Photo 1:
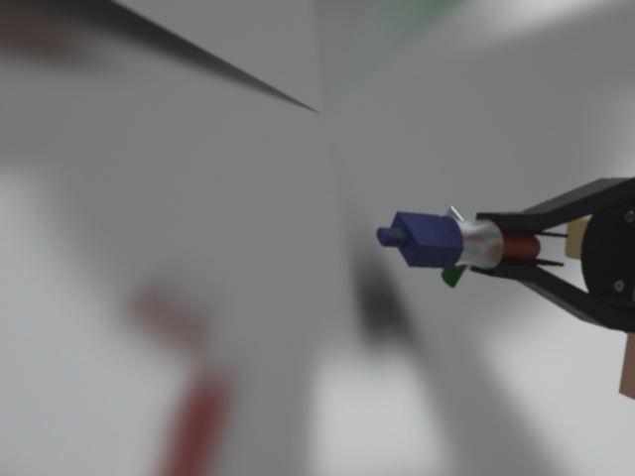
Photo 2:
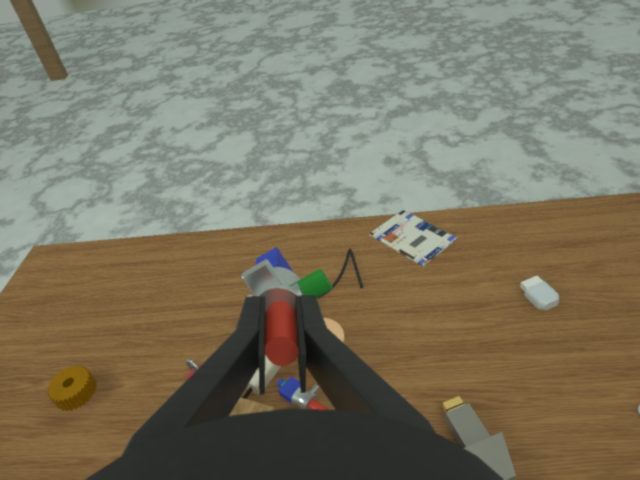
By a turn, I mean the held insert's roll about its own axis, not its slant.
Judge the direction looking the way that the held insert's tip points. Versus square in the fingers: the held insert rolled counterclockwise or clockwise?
Counterclockwise
